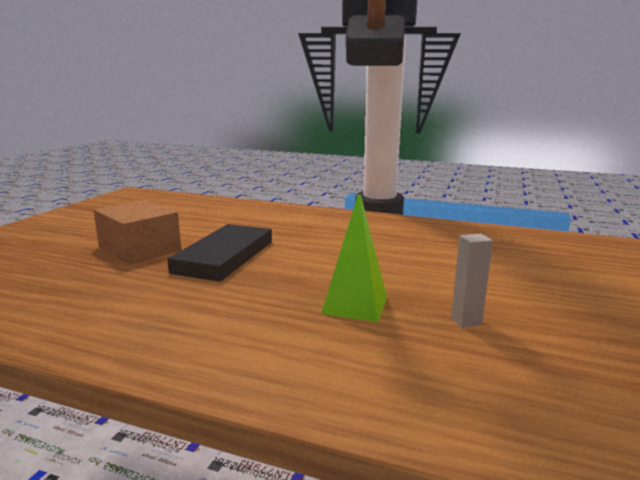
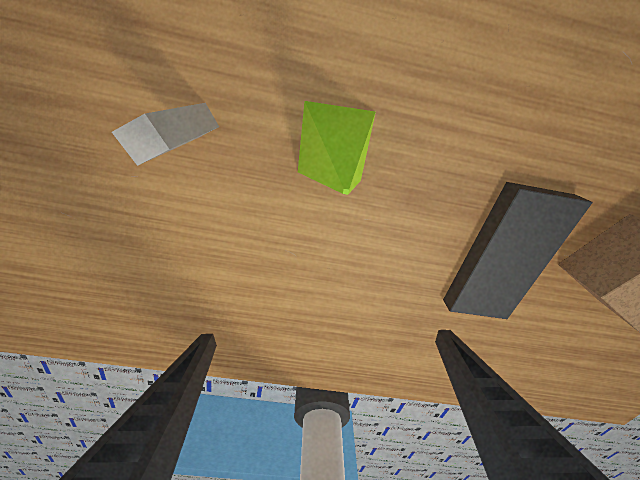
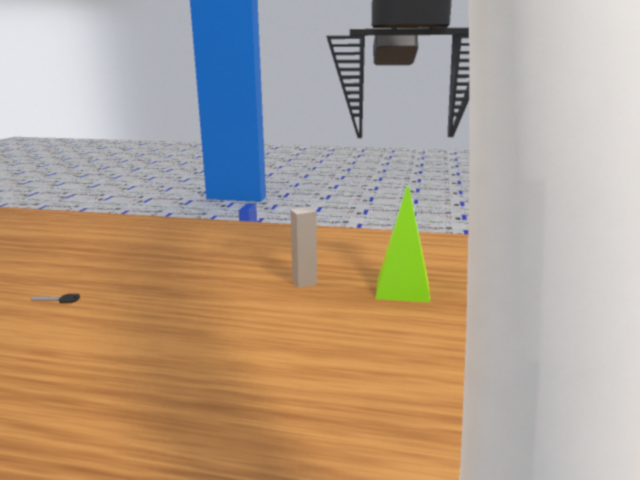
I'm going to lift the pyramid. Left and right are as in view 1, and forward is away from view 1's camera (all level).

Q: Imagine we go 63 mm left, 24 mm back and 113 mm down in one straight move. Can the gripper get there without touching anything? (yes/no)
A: no
